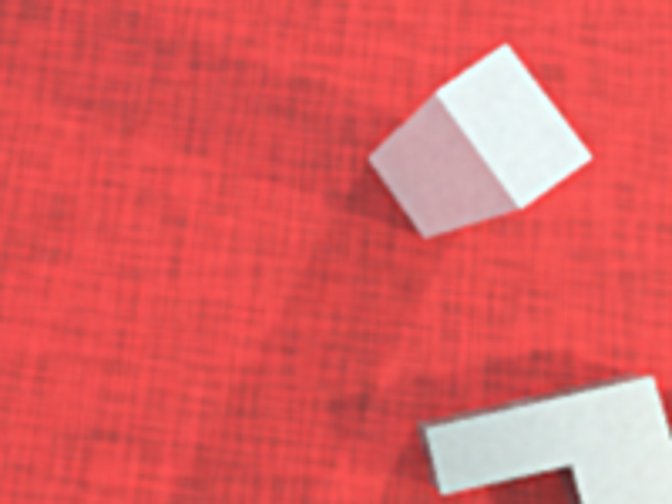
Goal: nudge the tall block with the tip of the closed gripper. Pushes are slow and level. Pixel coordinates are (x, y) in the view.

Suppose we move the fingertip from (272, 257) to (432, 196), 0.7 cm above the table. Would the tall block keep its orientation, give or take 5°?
No
